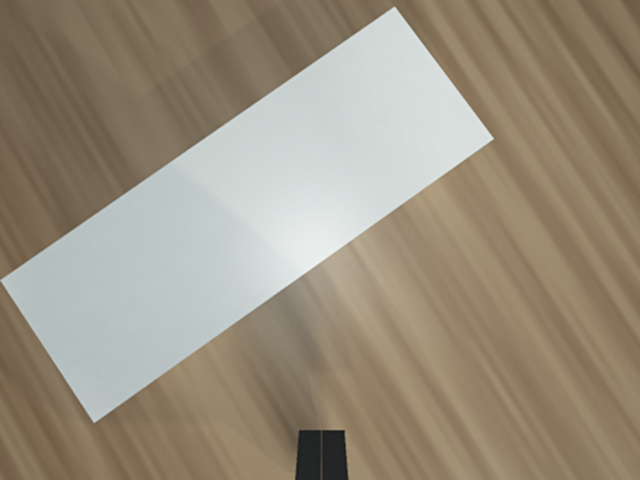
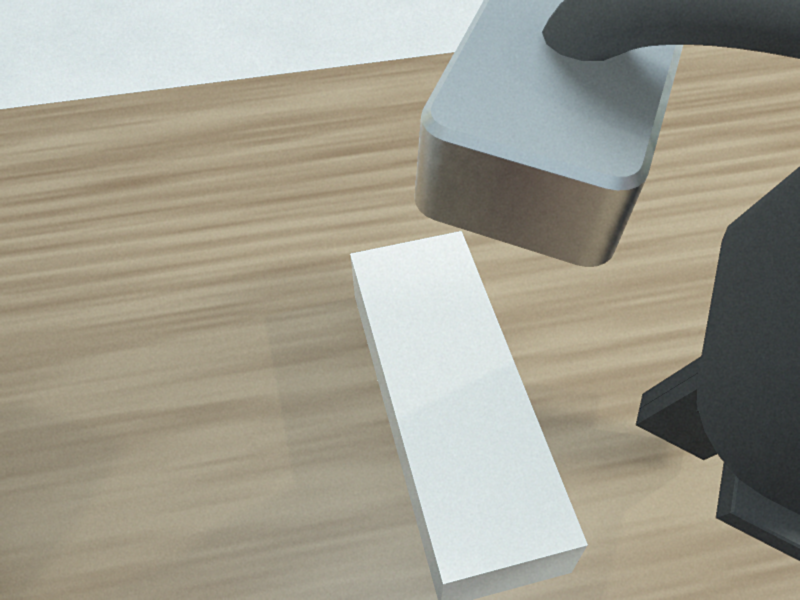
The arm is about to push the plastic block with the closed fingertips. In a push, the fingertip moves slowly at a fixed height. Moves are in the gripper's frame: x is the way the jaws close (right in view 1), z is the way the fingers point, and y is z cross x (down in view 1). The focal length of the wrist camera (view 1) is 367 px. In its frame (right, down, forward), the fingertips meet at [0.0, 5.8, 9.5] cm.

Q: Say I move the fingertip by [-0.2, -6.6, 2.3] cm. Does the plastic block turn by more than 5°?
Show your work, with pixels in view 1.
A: The push goes from [321, 464] to [313, 199].
In view 1, it goes mostly up.
The center of mass is at [257, 215].
The push's line passes right of the center of mass.
Pushing up, right of the center of mass, turns it counterclockwise.
Answer: Yes.
